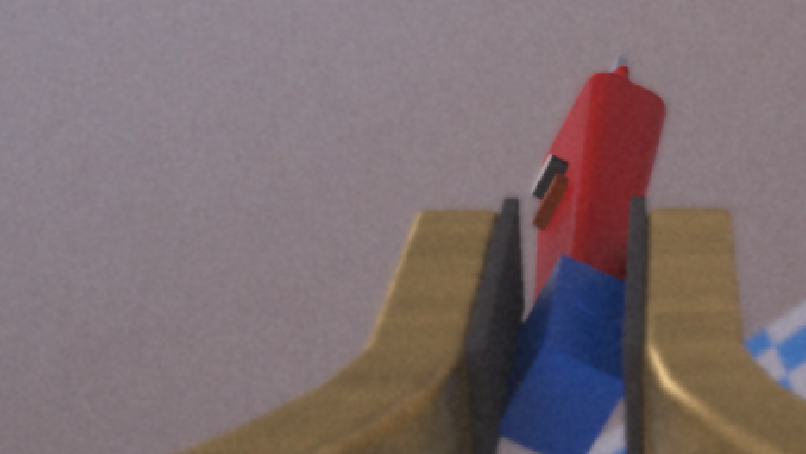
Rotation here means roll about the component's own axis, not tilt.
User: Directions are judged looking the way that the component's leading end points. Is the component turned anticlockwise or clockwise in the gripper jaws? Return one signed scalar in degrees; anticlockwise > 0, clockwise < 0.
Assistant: -28
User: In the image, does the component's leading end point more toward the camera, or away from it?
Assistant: away
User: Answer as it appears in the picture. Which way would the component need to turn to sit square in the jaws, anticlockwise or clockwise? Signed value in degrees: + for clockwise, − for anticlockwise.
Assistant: -28
